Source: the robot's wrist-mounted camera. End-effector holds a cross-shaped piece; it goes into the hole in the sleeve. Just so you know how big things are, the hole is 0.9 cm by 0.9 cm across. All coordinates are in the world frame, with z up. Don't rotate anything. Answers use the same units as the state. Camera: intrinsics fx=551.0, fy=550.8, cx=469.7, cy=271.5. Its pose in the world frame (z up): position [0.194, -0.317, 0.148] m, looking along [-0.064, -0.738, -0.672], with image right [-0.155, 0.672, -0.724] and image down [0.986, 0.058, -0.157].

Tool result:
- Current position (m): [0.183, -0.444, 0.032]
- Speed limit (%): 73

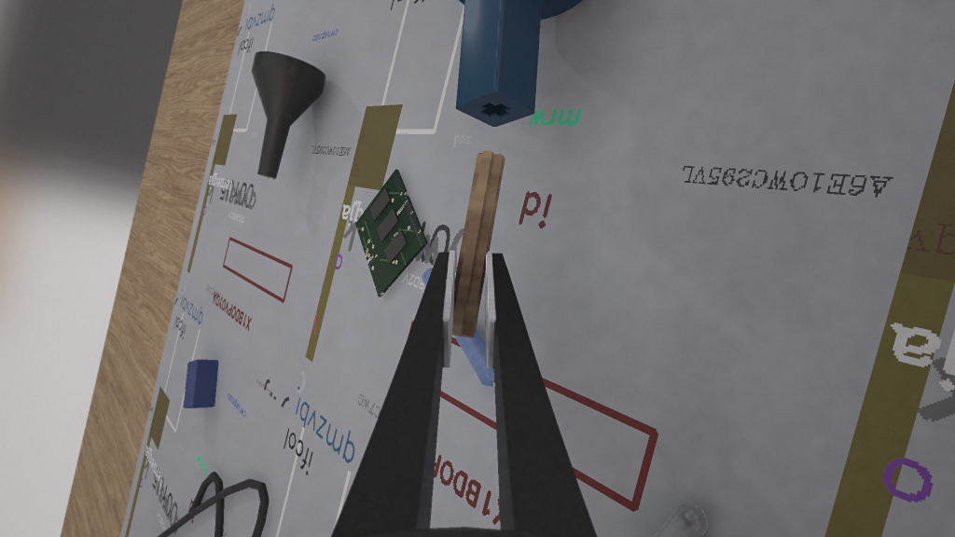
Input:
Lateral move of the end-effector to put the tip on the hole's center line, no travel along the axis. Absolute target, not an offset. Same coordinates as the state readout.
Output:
[0.183, -0.444, 0.032]
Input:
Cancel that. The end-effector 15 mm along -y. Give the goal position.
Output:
[0.183, -0.459, 0.032]
